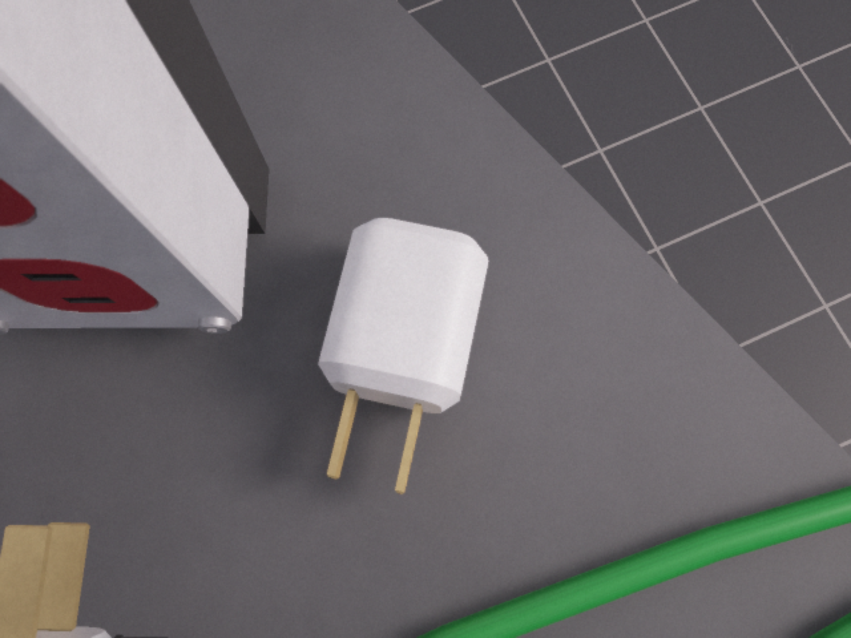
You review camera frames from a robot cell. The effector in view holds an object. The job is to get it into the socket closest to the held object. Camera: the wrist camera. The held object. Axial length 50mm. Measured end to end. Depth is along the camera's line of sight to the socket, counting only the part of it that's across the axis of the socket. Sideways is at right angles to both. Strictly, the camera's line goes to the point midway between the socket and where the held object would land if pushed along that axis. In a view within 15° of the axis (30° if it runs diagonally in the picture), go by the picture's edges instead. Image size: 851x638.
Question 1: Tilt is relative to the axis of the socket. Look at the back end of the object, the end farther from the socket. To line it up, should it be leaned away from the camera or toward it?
Toward it
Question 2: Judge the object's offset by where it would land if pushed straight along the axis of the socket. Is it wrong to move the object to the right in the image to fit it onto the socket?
Yes
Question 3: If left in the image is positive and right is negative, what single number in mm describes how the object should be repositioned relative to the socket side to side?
+1.5 mm
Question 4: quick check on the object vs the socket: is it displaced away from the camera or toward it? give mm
away from the camera, 3.3 mm
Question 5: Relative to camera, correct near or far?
Near
